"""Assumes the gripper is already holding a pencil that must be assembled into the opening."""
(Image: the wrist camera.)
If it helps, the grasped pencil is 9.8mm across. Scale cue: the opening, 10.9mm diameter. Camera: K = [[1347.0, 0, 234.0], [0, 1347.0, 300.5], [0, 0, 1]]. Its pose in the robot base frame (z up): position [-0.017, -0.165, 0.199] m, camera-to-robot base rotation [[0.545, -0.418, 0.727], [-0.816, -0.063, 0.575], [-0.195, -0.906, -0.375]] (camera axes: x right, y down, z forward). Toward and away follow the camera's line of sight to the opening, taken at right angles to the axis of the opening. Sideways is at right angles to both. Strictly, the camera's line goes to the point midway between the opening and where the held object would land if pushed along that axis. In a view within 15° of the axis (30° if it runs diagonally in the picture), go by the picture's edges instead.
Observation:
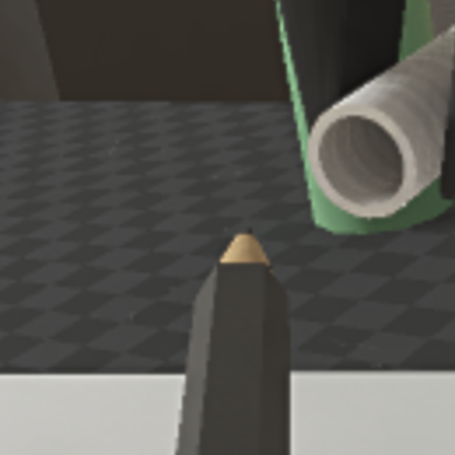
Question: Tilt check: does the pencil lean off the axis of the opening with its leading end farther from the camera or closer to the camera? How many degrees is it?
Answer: farther, 25°
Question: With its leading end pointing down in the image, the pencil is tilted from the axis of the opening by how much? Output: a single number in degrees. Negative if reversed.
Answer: -19
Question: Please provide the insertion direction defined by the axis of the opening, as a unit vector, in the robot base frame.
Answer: [1.00, 0.00, 0.01]
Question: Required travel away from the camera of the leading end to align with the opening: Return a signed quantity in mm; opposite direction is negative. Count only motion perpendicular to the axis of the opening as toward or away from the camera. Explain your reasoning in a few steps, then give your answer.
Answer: Leading end at [246, 229], opening at [360, 161]
Gap along the axis ≈ 8.0 mm
Pushed straight in, it lands at [282, 203]
Its miss has a component of 87.7 px farther from the camera
Scale that way ≈ 6.87 px/mm
Offset = 87.7 / 6.87 = 12.8 mm
Final answer: -12.8
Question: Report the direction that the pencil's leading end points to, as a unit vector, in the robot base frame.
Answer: [0.86, 0.51, 0.09]
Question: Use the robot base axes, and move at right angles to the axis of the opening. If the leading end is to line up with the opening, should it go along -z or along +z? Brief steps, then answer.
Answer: Move down in the image ≈ 1.5 mm, along [0.01, -0.52, -0.86]
Move farther from the camera ≈ -12.8 mm, along [0.01, 0.86, -0.52]
z: 1.5 × -0.86 + -12.8 × -0.52 = 5.4 mm
Final answer: +z
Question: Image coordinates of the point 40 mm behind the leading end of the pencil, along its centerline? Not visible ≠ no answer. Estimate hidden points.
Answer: [234, 422]
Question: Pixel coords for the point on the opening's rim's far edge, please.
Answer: [329, 184]
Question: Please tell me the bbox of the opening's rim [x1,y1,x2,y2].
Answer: [319, 115, 404, 206]
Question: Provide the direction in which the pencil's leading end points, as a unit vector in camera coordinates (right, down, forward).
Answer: [0.04, -0.47, 0.88]
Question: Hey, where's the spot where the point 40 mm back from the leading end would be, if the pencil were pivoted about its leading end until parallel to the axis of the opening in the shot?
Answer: [16, 397]
